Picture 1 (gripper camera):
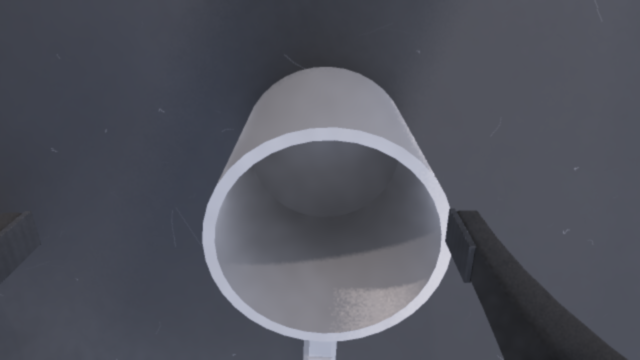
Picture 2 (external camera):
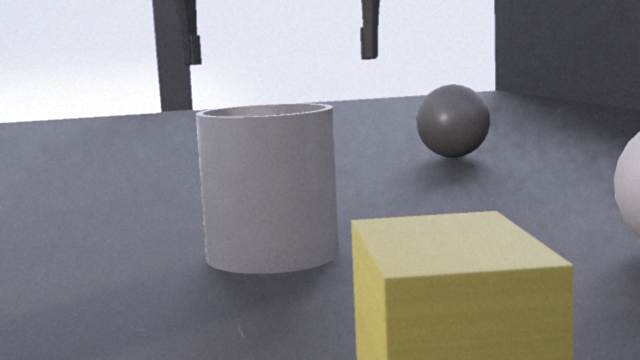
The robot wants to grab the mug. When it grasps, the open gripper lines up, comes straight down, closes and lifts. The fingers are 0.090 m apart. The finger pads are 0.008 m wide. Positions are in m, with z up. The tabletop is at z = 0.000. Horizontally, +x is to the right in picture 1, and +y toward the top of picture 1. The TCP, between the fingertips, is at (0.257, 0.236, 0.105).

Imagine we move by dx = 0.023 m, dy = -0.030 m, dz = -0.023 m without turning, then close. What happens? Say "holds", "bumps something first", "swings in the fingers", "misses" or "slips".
misses

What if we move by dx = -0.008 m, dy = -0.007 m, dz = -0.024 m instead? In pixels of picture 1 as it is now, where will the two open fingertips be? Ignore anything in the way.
(64, 205) and (393, 204)

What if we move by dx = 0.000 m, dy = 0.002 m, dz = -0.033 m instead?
(100, 159) and (418, 158)

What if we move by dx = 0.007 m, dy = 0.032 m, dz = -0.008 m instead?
(50, 70) and (487, 67)
